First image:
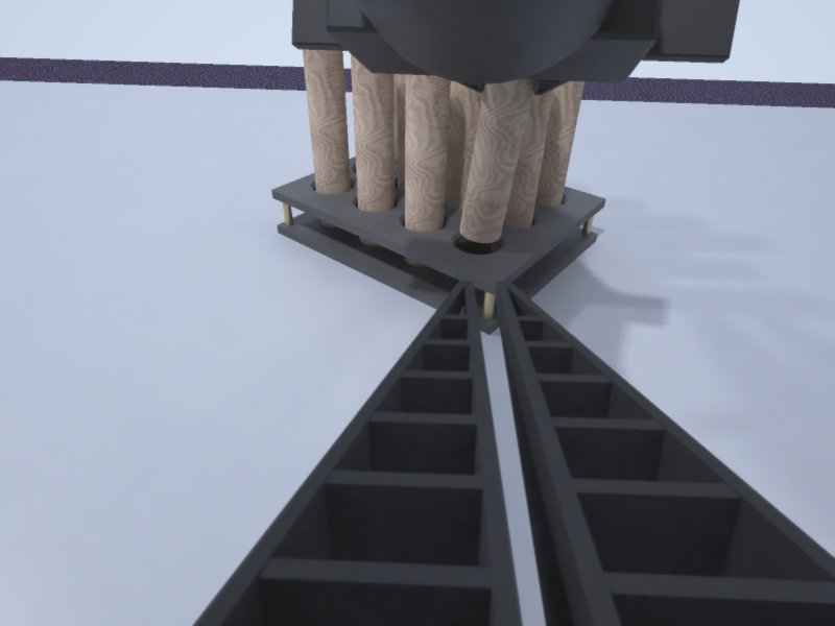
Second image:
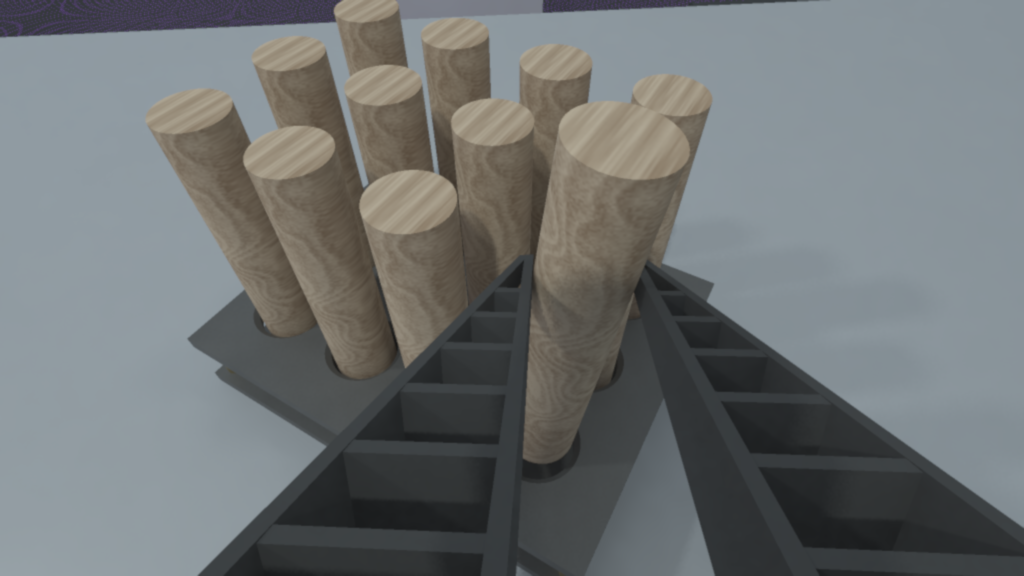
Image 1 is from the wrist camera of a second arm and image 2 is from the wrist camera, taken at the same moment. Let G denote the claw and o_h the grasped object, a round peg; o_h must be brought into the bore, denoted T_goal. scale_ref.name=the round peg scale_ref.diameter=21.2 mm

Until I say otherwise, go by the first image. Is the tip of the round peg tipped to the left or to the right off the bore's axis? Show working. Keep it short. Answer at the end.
Tip at (480, 232)
50 mm back along its center line: (499, 136)
If it were straight, that would be at (489, 134)
The difference has a component of 9.6 px to the right
At about 2.21 px/mm, that's 9.6 / 2.21 = 4.3 mm
Its top leans asin(4.3 / 50) = 5° that way, so its tip points to the left
Final answer: Left

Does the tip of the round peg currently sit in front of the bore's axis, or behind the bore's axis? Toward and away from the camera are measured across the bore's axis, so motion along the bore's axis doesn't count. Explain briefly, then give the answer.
The first image: tip at (480, 232), bore at (477, 241)
The second image: tip at (539, 430), bore at (537, 440)
Let g be the gap along the axis, d the offset away from the first image's camera, and s the offset to the right in the first image
s ≈ 0.7 mm
In the first image it looks 4.4 mm out along the axis: 0.87 g + 0.48 d = 4.4
In the second image it looks 3.0 mm out along the axis: 0.41 g + 0.9 d + 0.11 s = 3.0
Solving: g = 4.4 mm, d = 1.3 mm
Final answer: Behind

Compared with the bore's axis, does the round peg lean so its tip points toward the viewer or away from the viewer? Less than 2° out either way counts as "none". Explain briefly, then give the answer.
If it were straight, the round peg would be seen about 62° from end-on
It's seen about 62° from end-on
Its top leans 62 - 62 = 0°
Final answer: none

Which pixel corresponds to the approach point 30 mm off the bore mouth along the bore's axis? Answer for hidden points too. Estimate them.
(483, 186)

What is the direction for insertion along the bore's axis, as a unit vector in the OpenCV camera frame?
[-0.02, 0.79, 0.61]

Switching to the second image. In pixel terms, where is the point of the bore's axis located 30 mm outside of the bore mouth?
(541, 393)

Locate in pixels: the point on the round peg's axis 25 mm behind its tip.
(551, 391)

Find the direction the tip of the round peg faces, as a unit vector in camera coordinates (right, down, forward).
[-0.09, 0.63, 0.77]

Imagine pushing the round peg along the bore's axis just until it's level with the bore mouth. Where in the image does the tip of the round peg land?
(539, 436)

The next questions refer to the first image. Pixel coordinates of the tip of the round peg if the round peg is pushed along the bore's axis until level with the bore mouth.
(479, 240)

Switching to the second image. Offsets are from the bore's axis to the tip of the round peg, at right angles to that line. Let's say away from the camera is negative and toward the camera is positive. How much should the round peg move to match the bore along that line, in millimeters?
+1.2 mm

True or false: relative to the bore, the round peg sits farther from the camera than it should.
True
